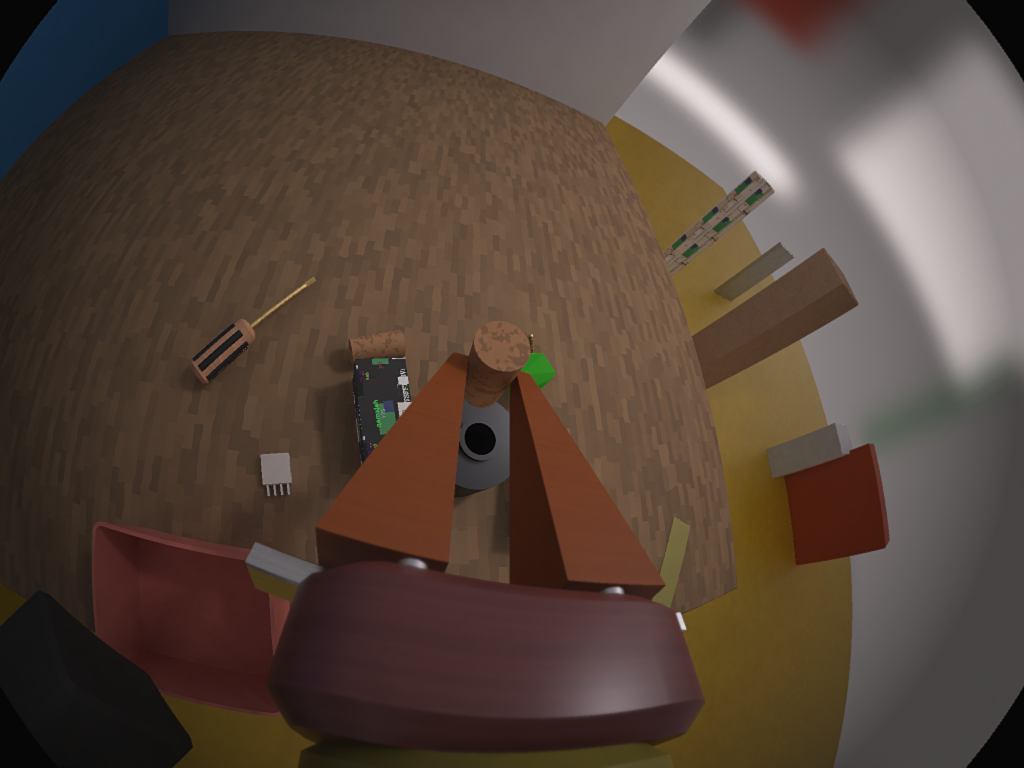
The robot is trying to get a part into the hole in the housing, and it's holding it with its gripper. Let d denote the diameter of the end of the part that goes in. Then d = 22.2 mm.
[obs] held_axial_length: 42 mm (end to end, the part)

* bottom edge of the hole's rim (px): [479, 455]
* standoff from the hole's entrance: 65.6 mm
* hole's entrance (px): [480, 438]
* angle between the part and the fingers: 54.8°
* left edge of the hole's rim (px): [464, 436]
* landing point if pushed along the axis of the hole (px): [444, 426]
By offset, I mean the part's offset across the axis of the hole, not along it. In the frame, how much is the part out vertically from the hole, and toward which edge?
5.0 mm, toward the top edge
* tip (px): [480, 388]
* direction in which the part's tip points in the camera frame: [-0.29, 0.42, 0.86]
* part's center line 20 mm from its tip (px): [489, 370]
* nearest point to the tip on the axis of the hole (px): [525, 406]
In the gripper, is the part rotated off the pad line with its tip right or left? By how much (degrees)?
0.0°
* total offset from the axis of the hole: 25.7 mm
